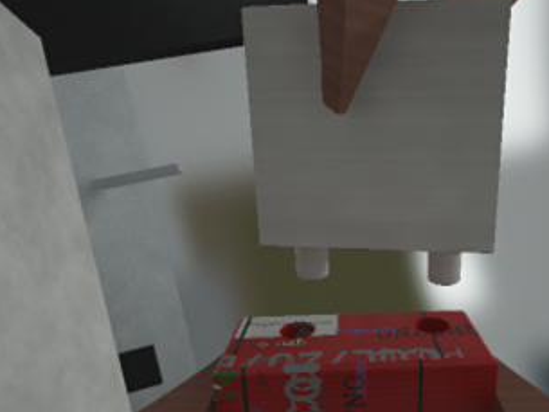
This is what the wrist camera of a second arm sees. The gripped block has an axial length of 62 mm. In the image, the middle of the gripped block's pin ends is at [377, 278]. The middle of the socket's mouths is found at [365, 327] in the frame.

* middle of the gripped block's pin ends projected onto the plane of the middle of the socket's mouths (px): [377, 317]

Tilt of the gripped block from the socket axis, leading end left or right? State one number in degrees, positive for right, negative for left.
0

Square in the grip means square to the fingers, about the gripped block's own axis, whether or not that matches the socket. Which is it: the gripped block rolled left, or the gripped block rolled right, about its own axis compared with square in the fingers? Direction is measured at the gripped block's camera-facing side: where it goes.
right
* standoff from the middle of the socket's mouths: 11 mm

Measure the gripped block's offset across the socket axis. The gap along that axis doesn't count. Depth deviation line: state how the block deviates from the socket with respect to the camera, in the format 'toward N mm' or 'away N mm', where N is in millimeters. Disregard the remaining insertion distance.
away 6 mm

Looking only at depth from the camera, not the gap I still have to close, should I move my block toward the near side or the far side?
Toward the near side.

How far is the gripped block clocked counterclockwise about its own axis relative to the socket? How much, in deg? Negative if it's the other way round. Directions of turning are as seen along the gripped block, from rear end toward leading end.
-11

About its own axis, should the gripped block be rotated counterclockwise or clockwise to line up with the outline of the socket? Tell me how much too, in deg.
counterclockwise, 11°
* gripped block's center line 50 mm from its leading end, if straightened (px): [376, 70]
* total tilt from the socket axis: 1°
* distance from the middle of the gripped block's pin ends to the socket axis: 7 mm
